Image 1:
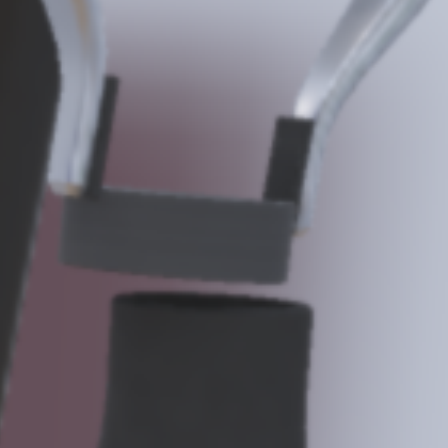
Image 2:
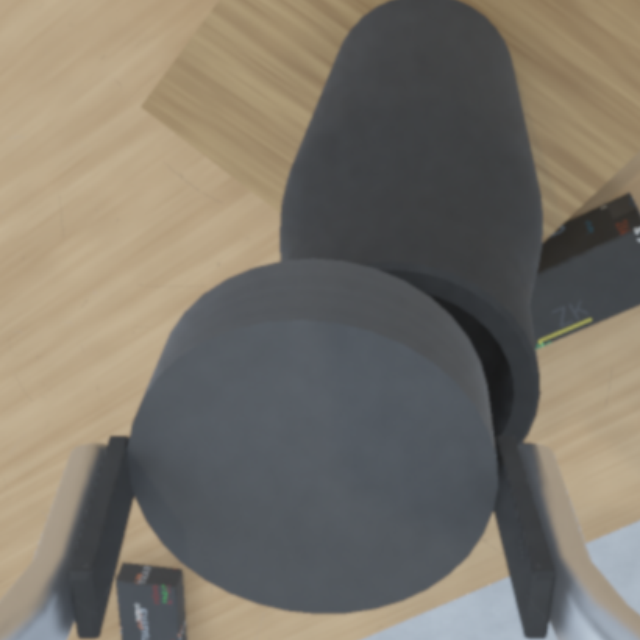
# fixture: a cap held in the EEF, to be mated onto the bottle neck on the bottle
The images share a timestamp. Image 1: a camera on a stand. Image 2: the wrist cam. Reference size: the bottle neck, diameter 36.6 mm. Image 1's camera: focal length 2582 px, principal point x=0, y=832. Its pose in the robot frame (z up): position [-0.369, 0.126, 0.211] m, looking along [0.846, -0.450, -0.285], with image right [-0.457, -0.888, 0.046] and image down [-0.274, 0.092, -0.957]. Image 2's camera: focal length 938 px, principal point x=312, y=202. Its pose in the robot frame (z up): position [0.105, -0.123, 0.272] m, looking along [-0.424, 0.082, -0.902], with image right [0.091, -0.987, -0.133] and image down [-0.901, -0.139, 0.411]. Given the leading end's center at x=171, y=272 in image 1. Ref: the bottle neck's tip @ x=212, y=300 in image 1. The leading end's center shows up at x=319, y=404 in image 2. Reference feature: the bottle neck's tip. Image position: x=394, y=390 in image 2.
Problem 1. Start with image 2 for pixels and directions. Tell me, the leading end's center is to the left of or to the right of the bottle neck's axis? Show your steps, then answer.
Leading end at x=319, y=404, bottle neck at x=394, y=390
Gap along the axis ≈ 4.9 mm
Pushed straight on, it lands at x=324, y=381
Its miss has a component of 70.6 px to the left
Scale that way ≈ 7.82 px/mm
Offset = 70.6 / 7.82 = 9.0 mm
Answer: left

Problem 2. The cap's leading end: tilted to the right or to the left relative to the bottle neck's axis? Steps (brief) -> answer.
Leading end at x=319, y=404
10 mm back along its center line: x=312, y=457
If it were straight, that would be at x=308, y=457
The difference has a component of 3.9 px to the right
At about 8.74 px/mm, that's 3.9 / 8.74 = 0.4 mm
Its tail end leans asin(0.4 / 10) = 2° that way, so its leading end points to the left
Answer: left
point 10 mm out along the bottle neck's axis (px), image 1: x=216, y=243
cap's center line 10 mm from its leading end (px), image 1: x=177, y=215
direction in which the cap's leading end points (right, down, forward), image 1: [-0.08, 0.96, 0.26]
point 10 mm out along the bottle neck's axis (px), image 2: x=389, y=441
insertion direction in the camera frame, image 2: [0.13, -0.41, 0.90]
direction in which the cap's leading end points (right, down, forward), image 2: [0.09, -0.41, 0.91]
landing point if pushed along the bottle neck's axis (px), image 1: x=170, y=300

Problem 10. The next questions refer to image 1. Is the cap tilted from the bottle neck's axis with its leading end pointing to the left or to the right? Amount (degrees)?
2 deg left

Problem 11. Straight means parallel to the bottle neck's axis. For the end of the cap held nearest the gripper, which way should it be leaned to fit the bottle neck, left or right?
left
